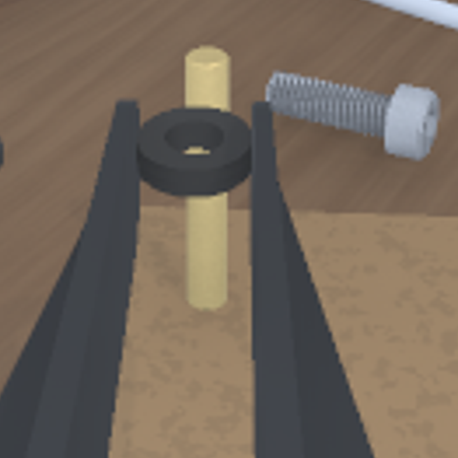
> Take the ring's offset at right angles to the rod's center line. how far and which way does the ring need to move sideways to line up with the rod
2 mm right

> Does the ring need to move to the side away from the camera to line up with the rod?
Yes
